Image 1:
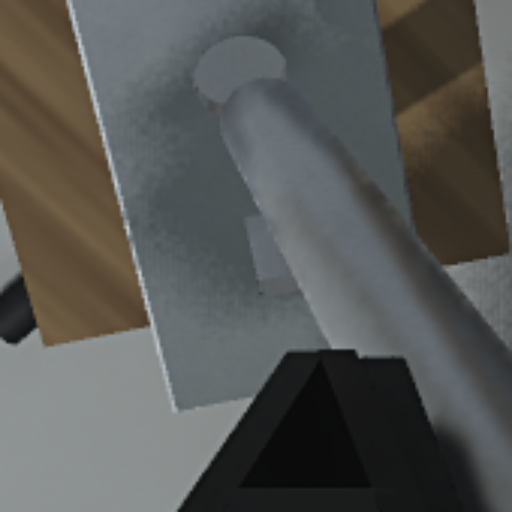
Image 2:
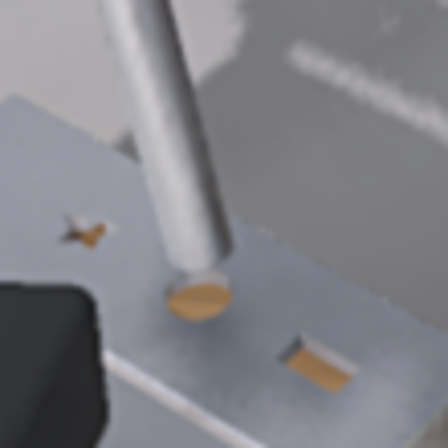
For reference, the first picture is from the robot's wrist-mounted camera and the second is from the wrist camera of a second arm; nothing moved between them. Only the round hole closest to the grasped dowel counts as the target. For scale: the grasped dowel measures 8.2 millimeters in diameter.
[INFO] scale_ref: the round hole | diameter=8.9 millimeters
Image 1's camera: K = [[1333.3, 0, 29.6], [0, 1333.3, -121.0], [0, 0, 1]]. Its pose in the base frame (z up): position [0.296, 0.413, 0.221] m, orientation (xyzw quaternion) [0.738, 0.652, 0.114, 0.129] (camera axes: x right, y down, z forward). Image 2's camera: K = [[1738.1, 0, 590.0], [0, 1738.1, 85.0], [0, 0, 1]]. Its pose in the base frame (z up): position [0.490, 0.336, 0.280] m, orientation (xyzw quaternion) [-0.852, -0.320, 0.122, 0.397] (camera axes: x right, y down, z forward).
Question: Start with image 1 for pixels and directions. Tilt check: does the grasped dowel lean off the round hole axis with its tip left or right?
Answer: left
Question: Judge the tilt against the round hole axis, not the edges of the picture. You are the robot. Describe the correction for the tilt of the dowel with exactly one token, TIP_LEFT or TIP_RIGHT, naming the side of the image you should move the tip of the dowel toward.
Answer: TIP_RIGHT
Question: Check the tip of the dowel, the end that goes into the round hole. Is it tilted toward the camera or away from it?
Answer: Away from it
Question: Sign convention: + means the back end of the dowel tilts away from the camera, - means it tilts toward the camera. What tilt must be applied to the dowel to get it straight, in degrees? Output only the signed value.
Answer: +12.9
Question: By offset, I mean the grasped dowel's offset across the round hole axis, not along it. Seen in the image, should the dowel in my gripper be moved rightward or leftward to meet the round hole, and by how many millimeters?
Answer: Leftward, 1 mm
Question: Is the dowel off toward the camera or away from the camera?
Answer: away from the camera
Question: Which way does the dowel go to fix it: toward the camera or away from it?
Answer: Toward the camera, 1 mm.
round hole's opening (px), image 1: (241, 78)
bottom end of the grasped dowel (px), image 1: (265, 121)
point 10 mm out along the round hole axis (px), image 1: (258, 133)
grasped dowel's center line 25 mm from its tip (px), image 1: (331, 222)
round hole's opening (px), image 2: (198, 293)
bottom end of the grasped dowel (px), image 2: (202, 253)
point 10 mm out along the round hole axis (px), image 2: (190, 240)
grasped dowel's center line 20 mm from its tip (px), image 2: (166, 120)
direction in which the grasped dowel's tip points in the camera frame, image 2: [0.11, 0.86, 0.50]
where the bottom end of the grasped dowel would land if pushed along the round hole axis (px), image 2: (208, 291)
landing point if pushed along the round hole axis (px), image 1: (253, 82)
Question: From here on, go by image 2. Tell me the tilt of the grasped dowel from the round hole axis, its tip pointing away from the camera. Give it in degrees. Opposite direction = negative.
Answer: -12.6
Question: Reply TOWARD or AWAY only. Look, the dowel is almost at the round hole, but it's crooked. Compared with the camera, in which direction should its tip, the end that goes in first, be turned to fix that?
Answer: AWAY
